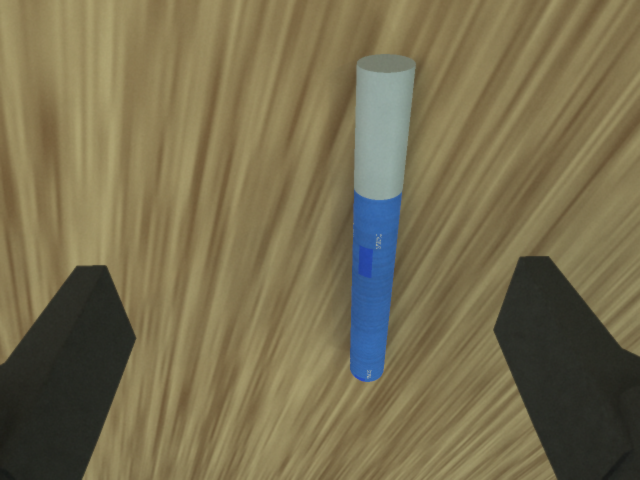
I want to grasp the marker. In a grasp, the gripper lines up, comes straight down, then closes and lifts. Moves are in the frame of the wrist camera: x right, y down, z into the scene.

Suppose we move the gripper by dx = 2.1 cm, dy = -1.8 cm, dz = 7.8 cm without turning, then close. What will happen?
It's held firmly, and lifts cleanly.

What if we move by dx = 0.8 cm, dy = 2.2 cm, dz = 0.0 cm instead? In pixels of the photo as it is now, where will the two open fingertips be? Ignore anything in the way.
(166, 422) and (548, 412)
